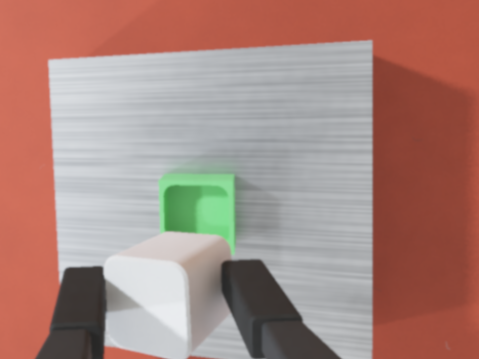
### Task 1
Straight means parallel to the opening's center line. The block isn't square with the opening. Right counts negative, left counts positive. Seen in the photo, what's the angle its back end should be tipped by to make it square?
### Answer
-16°

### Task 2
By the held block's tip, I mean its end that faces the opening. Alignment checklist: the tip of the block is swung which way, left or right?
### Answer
right

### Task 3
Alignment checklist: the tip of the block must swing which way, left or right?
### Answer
left

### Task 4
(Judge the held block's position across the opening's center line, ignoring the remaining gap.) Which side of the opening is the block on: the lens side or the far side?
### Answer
the far side

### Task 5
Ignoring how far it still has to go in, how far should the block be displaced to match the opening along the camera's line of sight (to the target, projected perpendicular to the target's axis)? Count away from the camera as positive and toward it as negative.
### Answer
-4 mm

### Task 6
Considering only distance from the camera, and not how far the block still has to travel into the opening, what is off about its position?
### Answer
It is too far from the camera

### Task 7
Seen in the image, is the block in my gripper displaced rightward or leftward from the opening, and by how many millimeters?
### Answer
Rightward, 5 mm

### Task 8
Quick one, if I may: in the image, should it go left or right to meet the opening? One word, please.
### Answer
left

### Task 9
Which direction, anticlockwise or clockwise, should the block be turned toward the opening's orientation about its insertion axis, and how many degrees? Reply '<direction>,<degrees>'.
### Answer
clockwise,3
